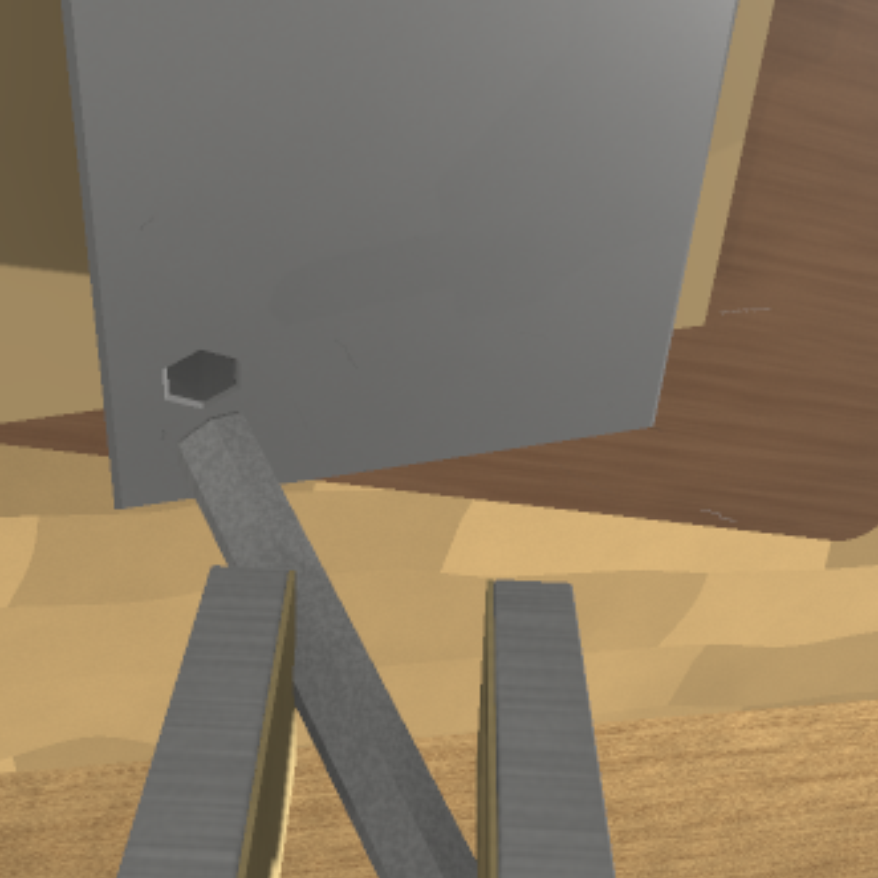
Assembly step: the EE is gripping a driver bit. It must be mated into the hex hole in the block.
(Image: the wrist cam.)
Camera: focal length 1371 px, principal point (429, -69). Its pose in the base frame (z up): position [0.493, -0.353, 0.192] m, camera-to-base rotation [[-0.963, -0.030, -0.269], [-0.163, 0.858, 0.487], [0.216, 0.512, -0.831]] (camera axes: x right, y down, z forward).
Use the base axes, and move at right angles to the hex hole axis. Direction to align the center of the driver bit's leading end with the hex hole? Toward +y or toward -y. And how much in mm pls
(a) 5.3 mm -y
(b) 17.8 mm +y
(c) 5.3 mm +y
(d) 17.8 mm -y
c
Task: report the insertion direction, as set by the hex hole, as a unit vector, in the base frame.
[0.00, 0.00, -1.00]
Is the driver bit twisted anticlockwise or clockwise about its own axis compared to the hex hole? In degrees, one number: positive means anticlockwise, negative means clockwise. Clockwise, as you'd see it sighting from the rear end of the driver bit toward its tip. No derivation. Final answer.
0
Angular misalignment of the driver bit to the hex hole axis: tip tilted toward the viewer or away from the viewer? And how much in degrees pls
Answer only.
toward, 18°
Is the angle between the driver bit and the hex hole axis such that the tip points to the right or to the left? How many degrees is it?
left, 20°
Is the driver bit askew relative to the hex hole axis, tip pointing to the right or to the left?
left
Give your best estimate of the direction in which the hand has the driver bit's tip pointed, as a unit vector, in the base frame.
[0.38, -0.24, -0.89]
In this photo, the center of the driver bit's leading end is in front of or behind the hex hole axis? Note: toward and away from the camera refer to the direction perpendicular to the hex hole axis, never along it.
in front
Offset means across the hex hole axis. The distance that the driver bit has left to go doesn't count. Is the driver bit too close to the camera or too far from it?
Too close
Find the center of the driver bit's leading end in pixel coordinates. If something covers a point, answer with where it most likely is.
(207, 432)
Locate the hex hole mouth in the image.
(202, 379)
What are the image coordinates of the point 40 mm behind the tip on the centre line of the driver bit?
(408, 832)
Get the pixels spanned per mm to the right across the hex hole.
9.2
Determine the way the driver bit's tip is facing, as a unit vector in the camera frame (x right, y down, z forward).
[-0.52, -0.67, 0.52]
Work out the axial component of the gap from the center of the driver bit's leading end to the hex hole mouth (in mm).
11.5 mm
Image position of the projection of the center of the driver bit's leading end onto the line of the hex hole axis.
(210, 466)
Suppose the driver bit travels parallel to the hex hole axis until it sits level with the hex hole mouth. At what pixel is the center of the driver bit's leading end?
(198, 346)
